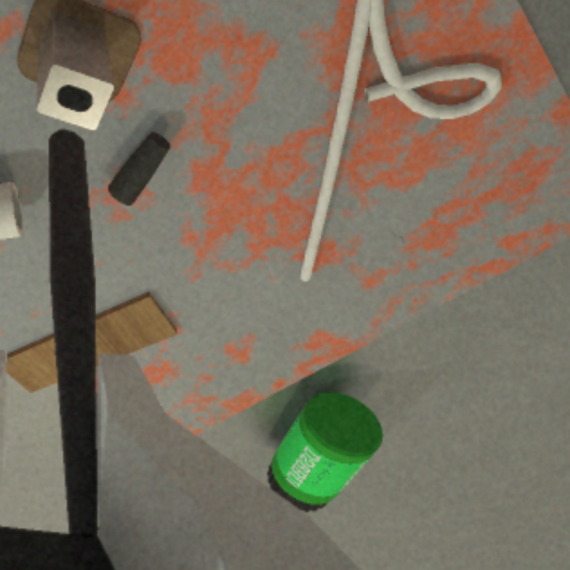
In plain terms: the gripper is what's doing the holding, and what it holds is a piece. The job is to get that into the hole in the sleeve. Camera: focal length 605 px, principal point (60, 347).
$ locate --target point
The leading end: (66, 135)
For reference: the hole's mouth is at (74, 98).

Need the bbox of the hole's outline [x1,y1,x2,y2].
[56, 84, 92, 112]
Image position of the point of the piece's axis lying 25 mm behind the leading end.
(68, 186)
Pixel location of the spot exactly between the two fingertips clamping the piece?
(51, 408)
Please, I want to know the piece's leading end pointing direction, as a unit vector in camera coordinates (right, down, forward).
[-0.02, -0.76, 0.65]
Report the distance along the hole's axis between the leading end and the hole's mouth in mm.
22.3 mm
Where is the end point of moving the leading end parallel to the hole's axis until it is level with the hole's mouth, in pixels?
(64, 98)
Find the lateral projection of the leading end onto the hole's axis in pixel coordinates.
(77, 136)
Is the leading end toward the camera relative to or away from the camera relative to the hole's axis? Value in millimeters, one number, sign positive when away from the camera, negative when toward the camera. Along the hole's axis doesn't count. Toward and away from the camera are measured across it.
-0.5
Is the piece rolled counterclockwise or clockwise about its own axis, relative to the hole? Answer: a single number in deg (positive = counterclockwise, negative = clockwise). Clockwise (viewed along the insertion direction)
3
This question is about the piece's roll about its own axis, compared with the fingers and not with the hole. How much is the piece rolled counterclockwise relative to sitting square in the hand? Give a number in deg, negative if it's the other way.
-15
